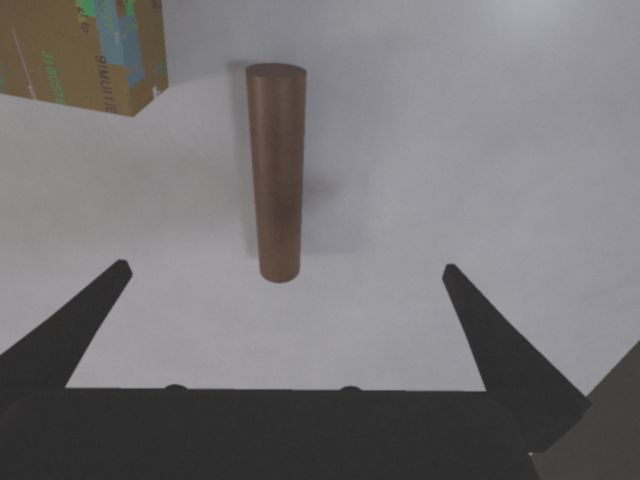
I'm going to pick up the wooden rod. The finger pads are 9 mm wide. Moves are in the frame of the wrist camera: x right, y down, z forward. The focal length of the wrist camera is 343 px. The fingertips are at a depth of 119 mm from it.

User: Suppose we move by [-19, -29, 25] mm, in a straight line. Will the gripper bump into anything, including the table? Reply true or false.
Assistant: false

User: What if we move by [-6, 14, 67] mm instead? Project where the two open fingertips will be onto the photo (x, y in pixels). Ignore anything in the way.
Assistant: [187, 283] and [387, 286]
